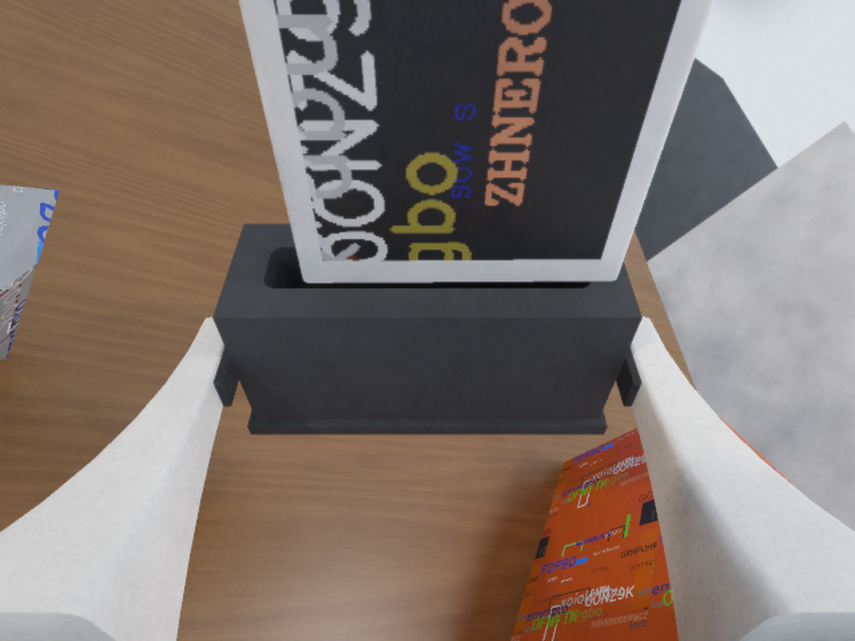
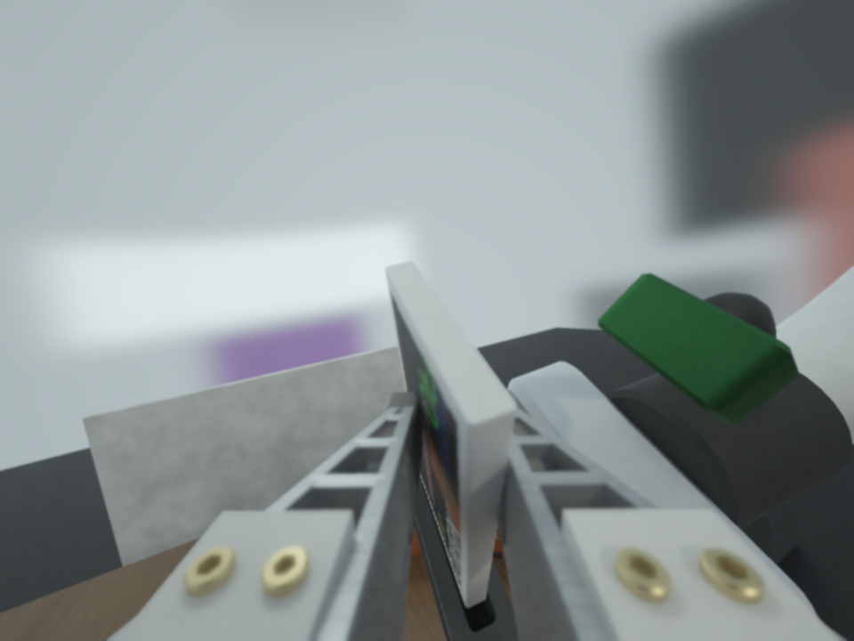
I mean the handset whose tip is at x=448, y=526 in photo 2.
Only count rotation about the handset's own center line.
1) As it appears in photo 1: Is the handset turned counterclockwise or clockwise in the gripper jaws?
counterclockwise

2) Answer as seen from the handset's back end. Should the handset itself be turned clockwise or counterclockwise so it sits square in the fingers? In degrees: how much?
21° clockwise

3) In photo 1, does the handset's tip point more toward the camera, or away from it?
away
